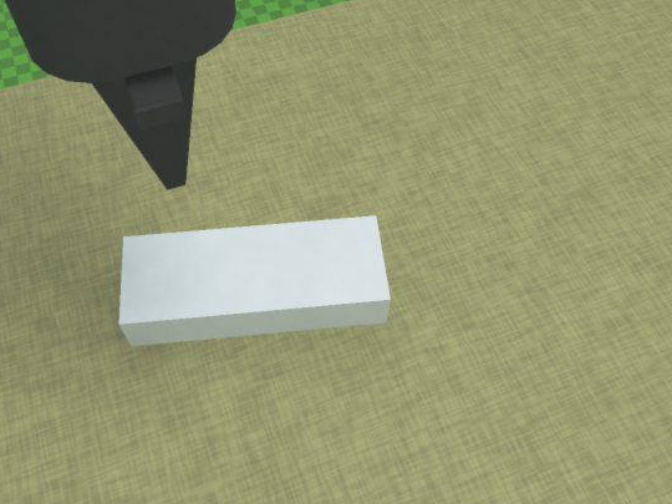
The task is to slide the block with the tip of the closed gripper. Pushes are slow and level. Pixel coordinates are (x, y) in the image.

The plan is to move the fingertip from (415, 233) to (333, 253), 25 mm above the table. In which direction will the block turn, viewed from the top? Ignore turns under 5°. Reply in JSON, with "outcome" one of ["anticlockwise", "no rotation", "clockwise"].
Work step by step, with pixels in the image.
In the image, it goes mostly left.
The center of mass is at (255, 279). Projected to the push's height, it's at (254, 272).
The push's line passes through the center of mass.
Pushing left, through the center of mass, slides it with almost no turn.
Answer: {"outcome": "no rotation"}
